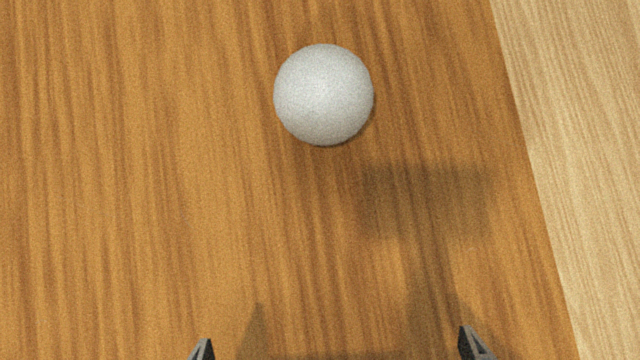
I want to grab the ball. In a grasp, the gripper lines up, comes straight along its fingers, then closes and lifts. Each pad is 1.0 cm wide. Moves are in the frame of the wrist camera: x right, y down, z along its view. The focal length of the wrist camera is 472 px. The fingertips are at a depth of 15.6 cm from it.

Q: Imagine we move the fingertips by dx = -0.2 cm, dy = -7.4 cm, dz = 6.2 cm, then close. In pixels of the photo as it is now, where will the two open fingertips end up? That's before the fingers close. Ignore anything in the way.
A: [238, 141] and [414, 131]

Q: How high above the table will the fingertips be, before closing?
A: 3.0 cm

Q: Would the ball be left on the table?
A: Yes.
